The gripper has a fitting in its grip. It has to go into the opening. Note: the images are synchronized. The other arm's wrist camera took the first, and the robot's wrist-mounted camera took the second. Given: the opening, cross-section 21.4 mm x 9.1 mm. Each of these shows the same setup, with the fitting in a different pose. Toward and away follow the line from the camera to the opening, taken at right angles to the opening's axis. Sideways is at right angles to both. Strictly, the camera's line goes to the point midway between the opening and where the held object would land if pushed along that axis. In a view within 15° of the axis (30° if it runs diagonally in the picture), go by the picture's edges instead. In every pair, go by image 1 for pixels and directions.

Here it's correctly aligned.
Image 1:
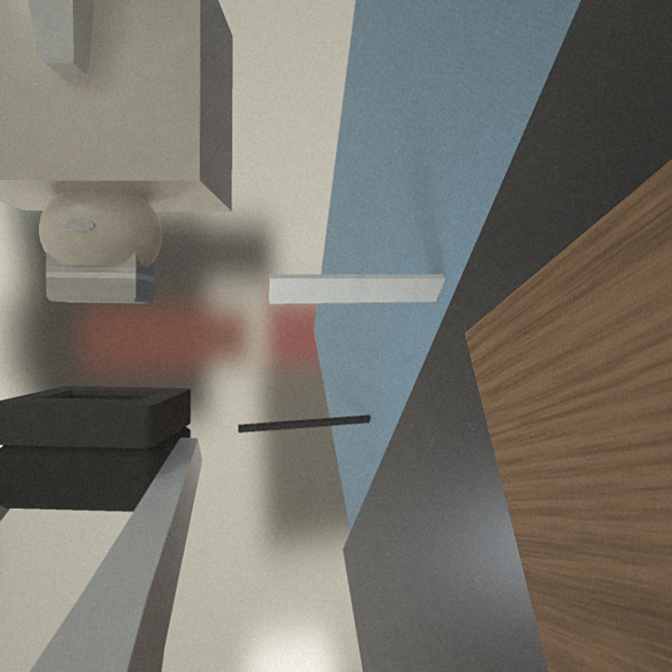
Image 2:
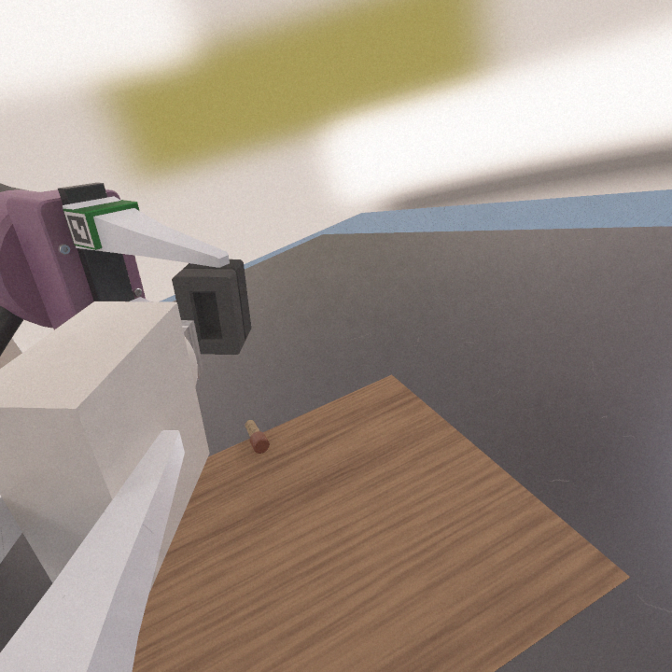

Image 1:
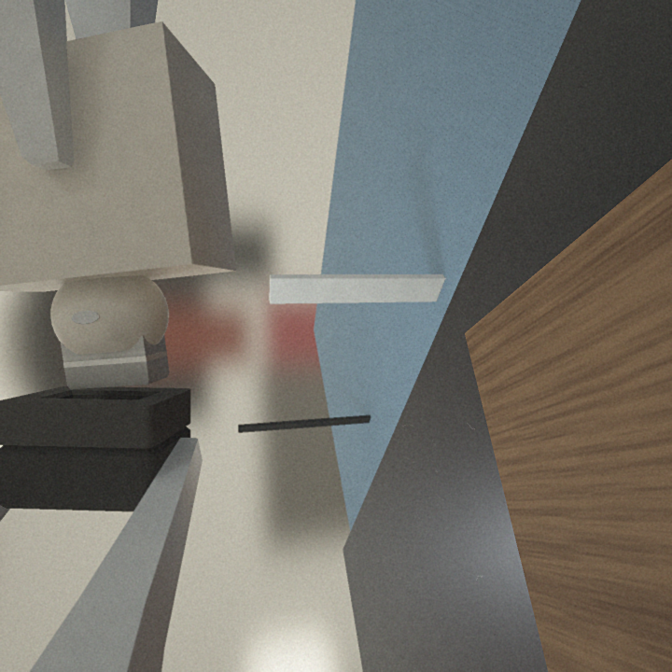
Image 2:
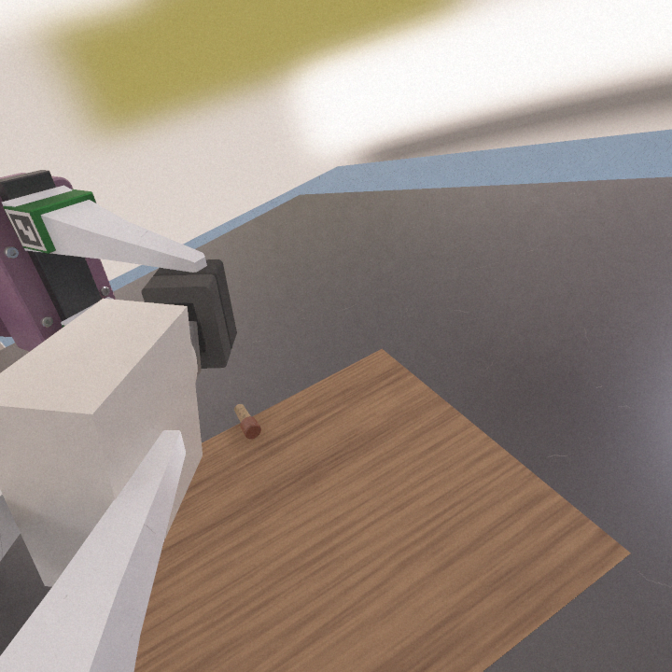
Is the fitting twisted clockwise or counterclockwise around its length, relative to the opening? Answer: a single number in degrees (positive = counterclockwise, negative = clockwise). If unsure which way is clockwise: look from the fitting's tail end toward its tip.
-6
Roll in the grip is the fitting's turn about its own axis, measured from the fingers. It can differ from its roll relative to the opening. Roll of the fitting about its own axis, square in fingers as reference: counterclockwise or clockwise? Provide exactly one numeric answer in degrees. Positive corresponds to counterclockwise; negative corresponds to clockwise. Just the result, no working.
-5
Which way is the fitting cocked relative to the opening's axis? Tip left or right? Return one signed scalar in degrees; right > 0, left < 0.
7
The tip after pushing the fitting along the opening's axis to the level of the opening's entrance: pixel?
(120, 394)
